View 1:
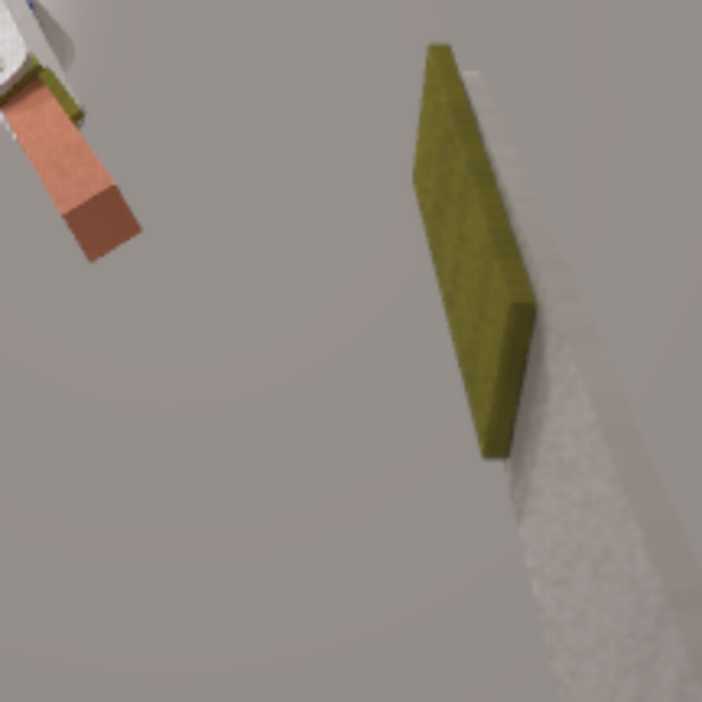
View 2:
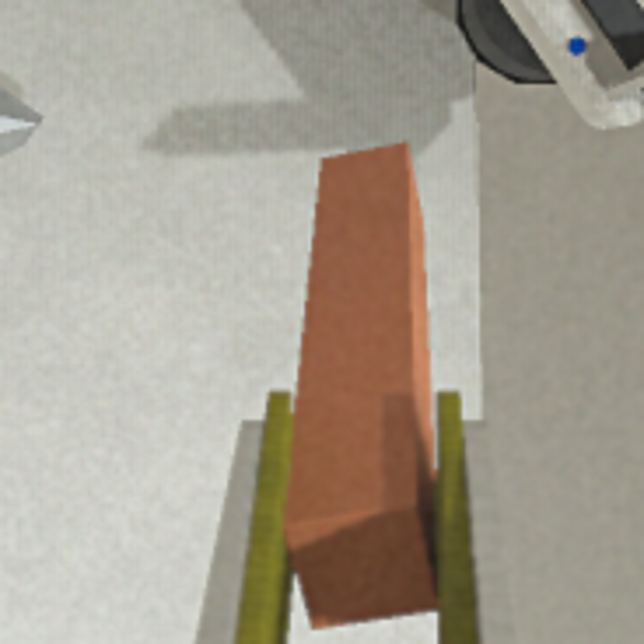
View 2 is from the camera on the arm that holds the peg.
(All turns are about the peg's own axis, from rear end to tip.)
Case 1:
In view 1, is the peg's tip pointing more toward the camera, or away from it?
toward
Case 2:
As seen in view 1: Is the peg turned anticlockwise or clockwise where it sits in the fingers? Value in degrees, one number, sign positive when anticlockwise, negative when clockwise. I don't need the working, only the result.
-11
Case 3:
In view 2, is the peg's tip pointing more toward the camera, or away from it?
away
